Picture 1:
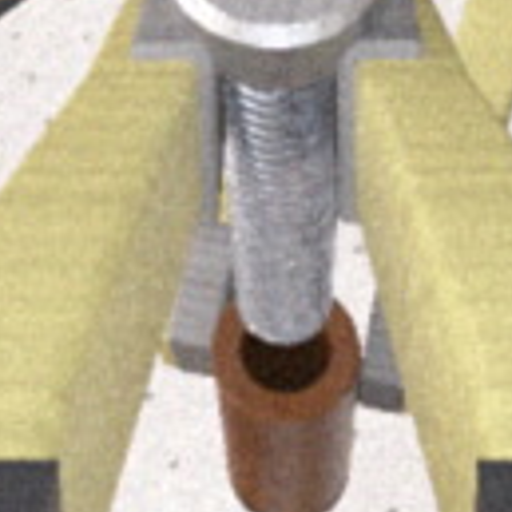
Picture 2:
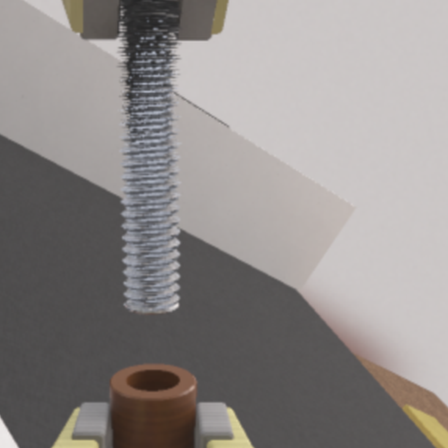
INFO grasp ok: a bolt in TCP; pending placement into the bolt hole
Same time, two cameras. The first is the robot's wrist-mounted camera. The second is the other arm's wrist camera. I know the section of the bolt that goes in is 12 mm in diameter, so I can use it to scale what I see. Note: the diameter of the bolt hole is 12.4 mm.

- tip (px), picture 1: (284,299)
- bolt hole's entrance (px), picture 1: (285,348)
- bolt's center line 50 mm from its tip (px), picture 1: (280,105)
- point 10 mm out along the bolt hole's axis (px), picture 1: (285,320)
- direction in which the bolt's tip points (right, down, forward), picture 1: [0.02, 0.53, 0.85]
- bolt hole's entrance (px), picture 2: (152,380)
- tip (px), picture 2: (152,306)
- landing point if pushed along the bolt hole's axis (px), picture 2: (152,380)
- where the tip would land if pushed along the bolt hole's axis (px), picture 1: (285,348)
